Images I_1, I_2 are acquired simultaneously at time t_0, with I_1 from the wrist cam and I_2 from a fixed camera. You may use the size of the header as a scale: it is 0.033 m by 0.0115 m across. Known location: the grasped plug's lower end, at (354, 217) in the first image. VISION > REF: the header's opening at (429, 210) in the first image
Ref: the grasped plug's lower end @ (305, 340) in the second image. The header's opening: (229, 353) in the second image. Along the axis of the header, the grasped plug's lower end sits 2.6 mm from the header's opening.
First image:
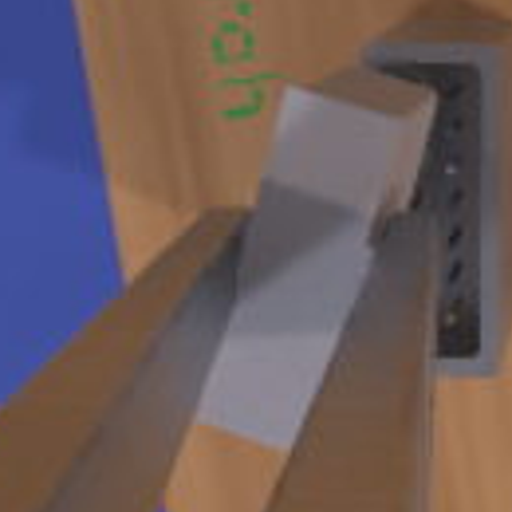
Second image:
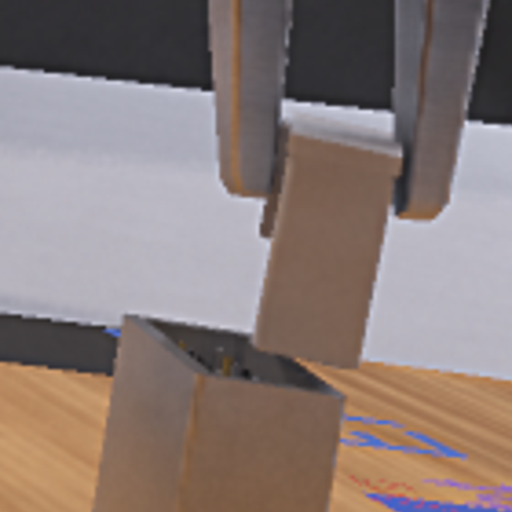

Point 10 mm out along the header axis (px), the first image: (414, 233)
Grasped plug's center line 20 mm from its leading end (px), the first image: (303, 265)
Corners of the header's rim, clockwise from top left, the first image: (378, 61), (481, 63), (480, 359), (378, 355)
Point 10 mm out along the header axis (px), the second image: (244, 260)
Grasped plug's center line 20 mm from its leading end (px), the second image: (342, 155)
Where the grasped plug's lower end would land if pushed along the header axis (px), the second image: (302, 364)
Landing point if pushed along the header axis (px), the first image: (359, 211)

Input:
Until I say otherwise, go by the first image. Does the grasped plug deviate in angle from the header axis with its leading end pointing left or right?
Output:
Right

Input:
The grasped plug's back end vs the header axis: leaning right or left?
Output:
Left

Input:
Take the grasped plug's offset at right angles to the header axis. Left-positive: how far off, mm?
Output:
7.9 mm

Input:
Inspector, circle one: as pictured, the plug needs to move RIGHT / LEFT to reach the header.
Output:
Right

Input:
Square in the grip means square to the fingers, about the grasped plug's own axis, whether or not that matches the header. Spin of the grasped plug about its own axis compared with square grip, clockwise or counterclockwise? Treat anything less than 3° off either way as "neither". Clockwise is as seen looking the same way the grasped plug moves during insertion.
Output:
Clockwise

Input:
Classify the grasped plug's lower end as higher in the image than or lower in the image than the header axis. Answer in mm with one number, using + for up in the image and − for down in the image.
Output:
-0.3

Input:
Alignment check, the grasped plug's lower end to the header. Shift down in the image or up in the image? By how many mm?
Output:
Up, 0.3 mm

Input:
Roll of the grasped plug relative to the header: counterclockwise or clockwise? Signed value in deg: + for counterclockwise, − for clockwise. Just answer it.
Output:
-15

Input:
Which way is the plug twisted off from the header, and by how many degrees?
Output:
Clockwise, 15°
